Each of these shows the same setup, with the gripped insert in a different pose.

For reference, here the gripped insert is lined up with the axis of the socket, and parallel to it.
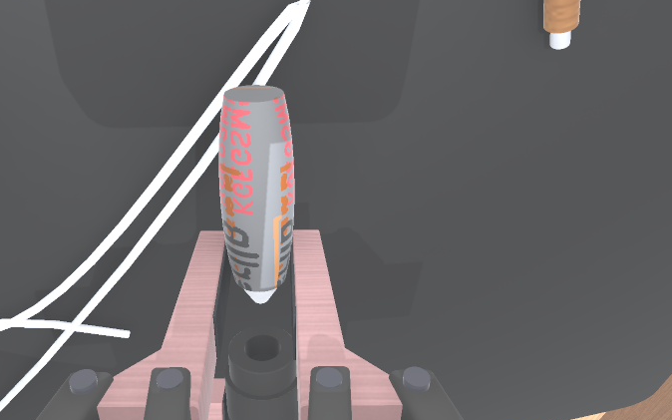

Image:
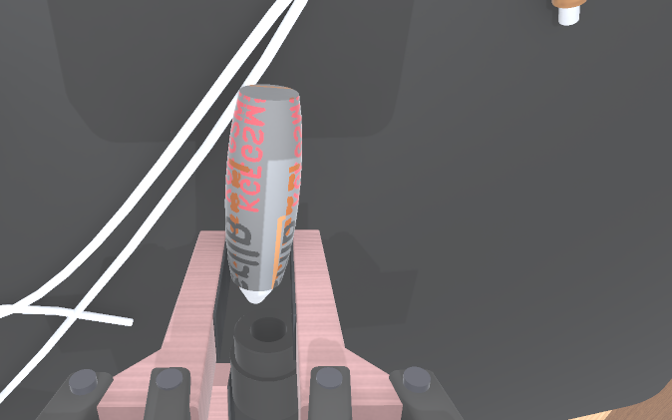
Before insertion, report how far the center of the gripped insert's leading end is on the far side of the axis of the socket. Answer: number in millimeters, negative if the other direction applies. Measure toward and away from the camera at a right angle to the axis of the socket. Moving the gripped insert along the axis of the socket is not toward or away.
-1.1
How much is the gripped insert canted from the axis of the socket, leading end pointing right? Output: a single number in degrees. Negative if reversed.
-5

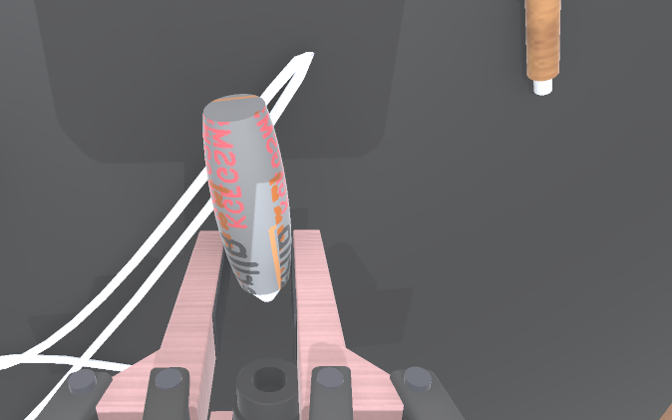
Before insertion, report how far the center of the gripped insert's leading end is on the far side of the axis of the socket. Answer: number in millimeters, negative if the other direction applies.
0.0
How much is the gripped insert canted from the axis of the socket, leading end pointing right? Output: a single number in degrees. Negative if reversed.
6

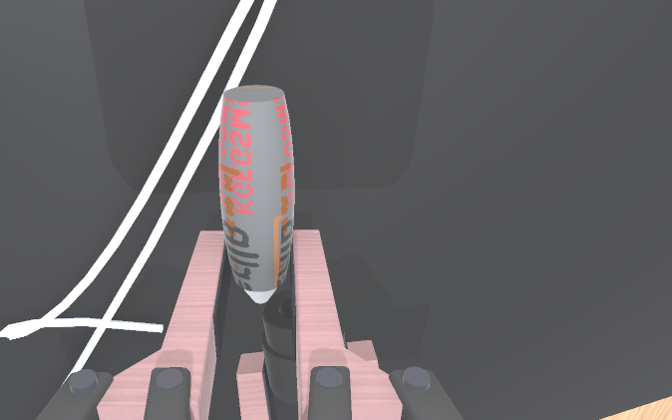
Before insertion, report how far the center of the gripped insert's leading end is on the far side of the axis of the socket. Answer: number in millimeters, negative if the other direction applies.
3.4
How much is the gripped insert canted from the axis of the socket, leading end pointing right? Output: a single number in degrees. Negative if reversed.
-7

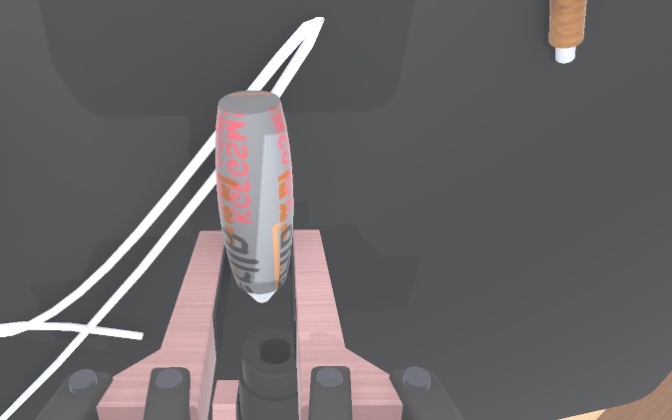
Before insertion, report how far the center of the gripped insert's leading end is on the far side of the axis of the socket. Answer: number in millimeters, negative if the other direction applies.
-2.0
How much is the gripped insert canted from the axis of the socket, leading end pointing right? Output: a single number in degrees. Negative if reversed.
1

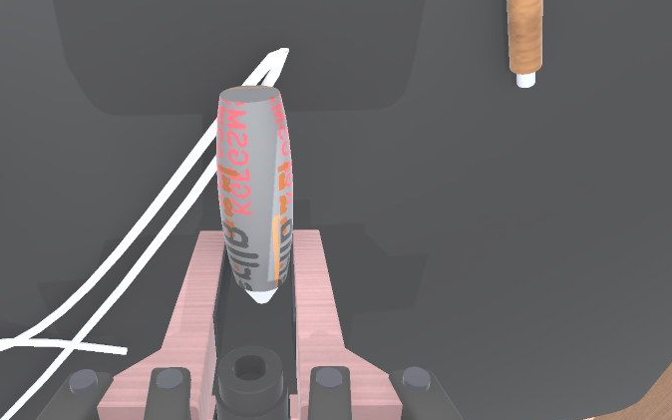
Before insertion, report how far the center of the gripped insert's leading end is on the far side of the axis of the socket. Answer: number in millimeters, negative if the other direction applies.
-4.7
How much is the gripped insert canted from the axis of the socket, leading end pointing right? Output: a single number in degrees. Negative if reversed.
1

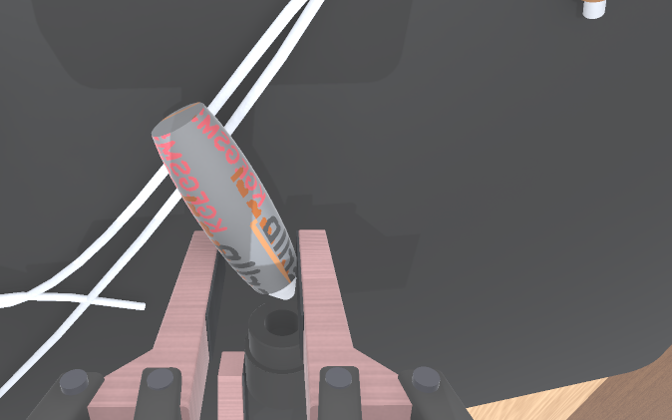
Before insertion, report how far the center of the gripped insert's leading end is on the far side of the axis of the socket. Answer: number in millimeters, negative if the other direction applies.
-1.9
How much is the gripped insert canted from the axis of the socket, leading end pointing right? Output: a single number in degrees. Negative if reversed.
25

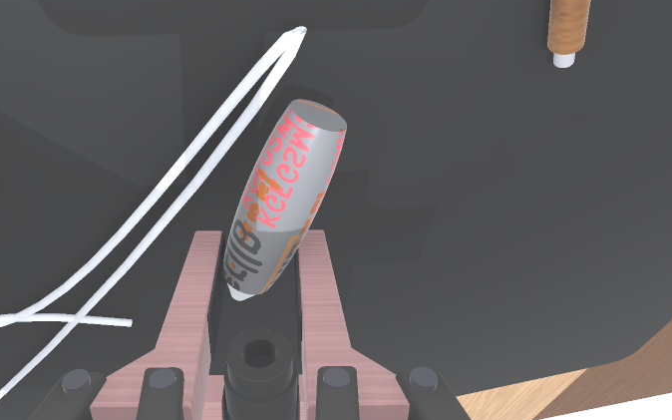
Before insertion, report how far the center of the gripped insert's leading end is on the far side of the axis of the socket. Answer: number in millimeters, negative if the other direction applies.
0.6
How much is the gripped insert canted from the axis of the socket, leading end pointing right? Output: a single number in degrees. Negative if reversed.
-21
